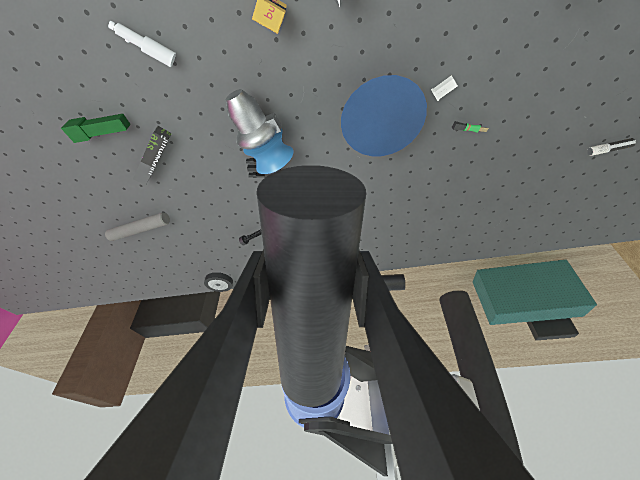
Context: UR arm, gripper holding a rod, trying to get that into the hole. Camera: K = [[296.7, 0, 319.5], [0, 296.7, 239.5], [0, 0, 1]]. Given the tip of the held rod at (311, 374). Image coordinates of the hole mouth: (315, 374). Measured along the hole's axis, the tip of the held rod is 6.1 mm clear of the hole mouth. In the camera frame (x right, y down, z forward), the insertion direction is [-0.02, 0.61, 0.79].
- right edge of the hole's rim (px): (345, 374)
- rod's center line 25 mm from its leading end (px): (311, 347)
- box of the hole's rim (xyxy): [286, 344, 345, 407]
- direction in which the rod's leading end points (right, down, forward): [-0.02, 0.78, 0.63]
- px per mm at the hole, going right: 1.9
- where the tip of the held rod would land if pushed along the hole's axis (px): (311, 377)
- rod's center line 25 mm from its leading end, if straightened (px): (311, 360)

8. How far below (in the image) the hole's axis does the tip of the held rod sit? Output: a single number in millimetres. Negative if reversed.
2

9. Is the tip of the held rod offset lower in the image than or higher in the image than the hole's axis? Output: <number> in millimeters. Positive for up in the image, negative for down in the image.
-2

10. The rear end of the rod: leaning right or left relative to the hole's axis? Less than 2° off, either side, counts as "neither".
neither

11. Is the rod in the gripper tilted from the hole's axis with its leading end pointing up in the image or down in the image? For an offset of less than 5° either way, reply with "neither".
down

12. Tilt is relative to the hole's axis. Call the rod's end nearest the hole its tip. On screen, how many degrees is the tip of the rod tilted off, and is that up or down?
13°, down
